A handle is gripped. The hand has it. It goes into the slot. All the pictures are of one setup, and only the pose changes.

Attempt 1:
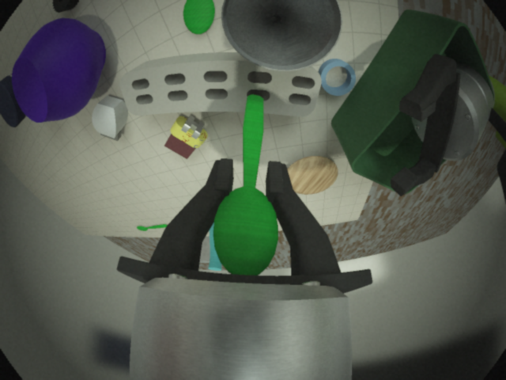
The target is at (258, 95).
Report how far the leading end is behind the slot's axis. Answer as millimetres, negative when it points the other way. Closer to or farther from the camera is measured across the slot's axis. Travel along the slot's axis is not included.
-0.1
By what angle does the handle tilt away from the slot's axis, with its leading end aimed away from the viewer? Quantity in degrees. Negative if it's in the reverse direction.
-6.4
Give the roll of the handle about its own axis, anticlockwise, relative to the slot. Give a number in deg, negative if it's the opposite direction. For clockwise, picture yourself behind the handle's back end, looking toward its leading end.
-8.7
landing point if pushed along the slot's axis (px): (255, 95)
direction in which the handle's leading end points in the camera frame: [0.04, -0.85, 0.52]
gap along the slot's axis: 3.0 mm

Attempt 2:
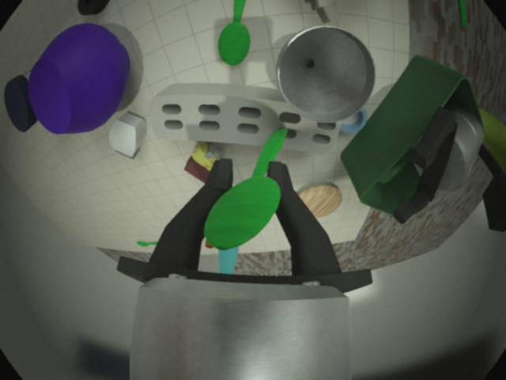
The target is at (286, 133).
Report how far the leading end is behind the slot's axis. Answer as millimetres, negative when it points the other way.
-4.6
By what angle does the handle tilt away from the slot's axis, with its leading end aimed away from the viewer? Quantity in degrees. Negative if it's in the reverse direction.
16.2
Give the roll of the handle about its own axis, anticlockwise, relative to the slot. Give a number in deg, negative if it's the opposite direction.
26.9
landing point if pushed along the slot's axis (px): (280, 129)
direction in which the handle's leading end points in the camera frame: [0.26, -0.54, 0.80]
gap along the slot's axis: 1.0 mm

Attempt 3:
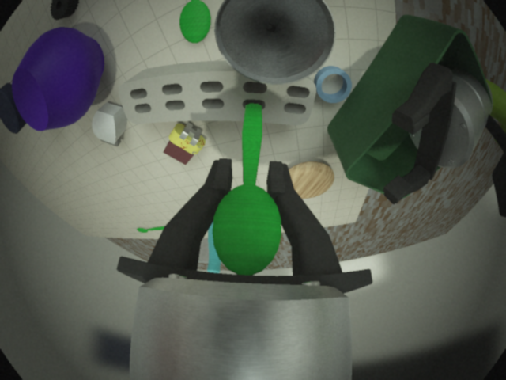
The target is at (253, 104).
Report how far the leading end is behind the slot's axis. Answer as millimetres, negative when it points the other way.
0.0
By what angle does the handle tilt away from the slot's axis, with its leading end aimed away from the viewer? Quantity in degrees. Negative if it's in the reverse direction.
0.0
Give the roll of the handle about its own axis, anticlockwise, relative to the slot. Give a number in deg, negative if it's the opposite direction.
0.0
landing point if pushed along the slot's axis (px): (253, 104)
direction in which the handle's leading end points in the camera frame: [0.03, -0.79, 0.61]
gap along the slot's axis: 0.1 mm

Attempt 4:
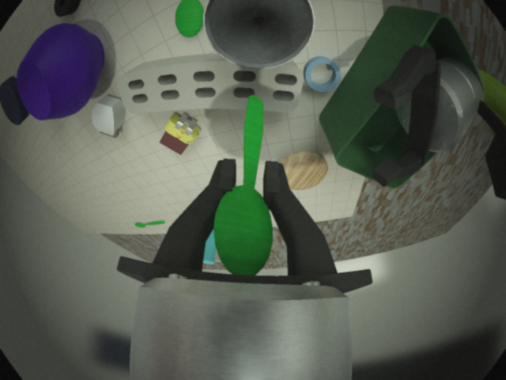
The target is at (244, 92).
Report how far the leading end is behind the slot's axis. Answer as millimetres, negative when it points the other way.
-2.0
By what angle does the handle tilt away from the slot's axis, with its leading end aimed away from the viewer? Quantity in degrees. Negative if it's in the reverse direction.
-5.4
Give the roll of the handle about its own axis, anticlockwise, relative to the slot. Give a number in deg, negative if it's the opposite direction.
-28.1
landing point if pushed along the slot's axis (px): (256, 92)
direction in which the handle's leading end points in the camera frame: [0.05, -0.84, 0.54]
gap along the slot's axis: 12.8 mm

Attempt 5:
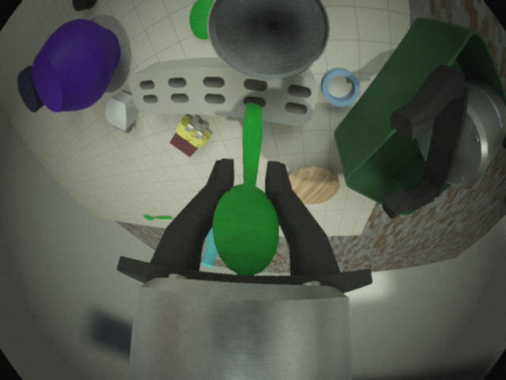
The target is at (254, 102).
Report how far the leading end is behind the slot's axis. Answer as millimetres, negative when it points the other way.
1.9
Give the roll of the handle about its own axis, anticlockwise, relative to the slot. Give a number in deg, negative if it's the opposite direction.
-14.6
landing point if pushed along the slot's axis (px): (254, 104)
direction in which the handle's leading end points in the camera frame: [0.03, -0.79, 0.61]
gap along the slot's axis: 1.1 mm

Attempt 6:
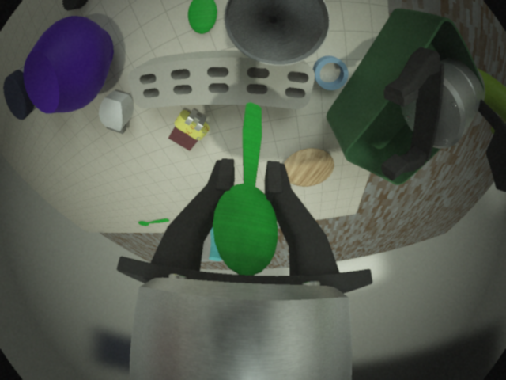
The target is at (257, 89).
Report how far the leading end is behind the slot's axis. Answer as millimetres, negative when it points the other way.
7.0
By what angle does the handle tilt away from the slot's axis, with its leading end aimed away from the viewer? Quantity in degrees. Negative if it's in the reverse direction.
-0.1
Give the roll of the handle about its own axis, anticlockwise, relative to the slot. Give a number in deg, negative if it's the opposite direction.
-19.3
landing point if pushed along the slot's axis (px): (254, 96)
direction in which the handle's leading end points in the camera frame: [0.03, -0.79, 0.61]
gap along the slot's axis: 17.9 mm

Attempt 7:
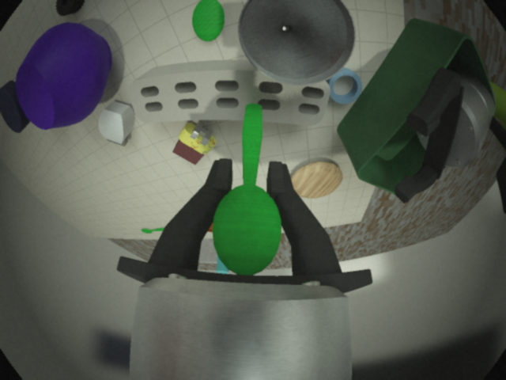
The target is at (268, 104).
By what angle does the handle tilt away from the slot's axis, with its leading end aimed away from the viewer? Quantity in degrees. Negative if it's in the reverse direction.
0.0
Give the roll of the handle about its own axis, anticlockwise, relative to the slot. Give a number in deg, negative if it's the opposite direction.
-1.3
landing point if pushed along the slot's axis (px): (254, 104)
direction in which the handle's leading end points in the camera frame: [0.03, -0.79, 0.61]
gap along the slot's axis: 0.4 mm

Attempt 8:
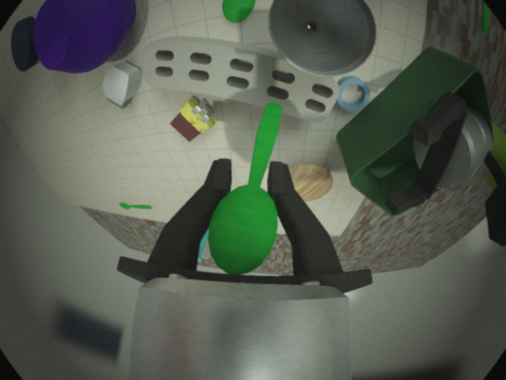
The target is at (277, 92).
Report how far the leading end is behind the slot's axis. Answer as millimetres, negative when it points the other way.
6.5
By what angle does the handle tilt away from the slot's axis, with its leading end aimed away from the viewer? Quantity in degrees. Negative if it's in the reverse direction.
-3.3
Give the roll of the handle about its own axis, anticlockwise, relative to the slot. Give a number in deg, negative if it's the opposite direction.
10.3
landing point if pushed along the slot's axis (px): (274, 99)
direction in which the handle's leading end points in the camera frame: [0.20, -0.79, 0.58]
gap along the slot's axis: 8.3 mm
